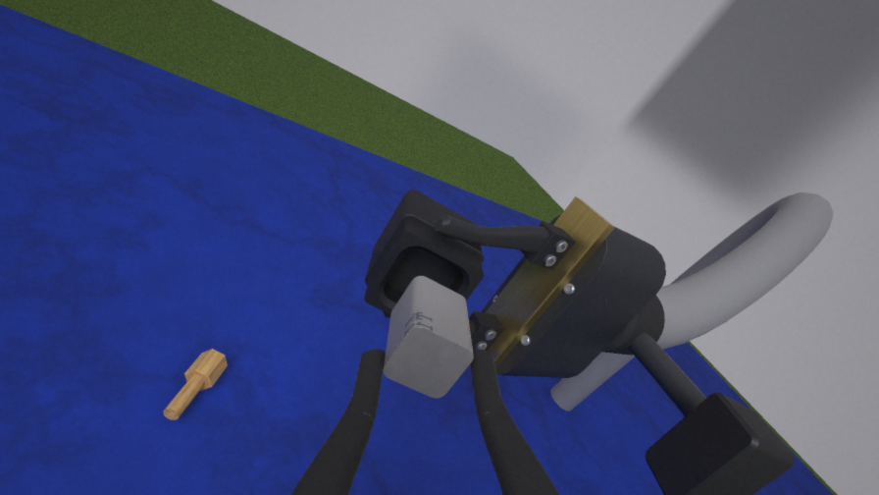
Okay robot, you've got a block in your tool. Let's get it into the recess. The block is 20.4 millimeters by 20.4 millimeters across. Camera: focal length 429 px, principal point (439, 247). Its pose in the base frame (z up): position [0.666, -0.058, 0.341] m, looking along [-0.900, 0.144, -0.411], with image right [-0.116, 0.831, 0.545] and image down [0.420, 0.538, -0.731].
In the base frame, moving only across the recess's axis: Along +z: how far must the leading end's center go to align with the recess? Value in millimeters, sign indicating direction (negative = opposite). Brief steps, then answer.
Move right ≈ -1.9 mm, along [-0.13, 0.85, 0.52]
Move farther from the camera ≈ 0.3 mm, along [-0.01, 0.52, -0.85]
z: -1.9 × 0.52 + 0.3 × -0.85 = -1.2 mm
=> -1.2
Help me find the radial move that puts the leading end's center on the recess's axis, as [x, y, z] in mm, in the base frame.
[0.3, -1.4, -1.3]
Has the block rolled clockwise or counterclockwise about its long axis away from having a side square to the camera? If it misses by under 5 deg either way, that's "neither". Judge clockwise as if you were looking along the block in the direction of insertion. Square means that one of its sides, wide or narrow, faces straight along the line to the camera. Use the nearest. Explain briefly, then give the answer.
Across its leading end, its midline runs from (402, 295) to (453, 321)
Square to the camera, that would run from (398, 308) to (458, 308)
So it's rolled about 30° clockwise
=> Clockwise
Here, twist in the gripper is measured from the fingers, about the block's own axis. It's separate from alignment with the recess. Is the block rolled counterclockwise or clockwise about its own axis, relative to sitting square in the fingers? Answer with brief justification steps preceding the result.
Across its leading end, its midline runs from (402, 295) to (453, 321)
Square in the fingers, that would run from (398, 308) to (458, 308)
So it's rolled about 30° clockwise
=> Clockwise
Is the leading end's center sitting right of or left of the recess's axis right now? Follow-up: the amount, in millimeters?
Right, 1.9 mm
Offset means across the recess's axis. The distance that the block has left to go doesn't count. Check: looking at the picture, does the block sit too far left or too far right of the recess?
Too far right
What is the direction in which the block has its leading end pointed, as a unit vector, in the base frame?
[-0.99, -0.12, -0.06]
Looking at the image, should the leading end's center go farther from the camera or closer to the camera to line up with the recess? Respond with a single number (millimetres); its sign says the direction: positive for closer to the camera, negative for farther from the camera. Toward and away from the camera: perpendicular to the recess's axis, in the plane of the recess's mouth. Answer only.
-0.3
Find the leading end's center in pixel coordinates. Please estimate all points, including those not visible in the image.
(428, 308)
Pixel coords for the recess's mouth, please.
(423, 287)
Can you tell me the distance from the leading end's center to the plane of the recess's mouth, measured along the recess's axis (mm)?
14.4 mm
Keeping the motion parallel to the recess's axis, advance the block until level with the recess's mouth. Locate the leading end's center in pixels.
(428, 286)
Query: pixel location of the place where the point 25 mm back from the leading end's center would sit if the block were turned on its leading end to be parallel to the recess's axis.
(427, 357)
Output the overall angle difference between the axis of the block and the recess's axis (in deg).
0 deg
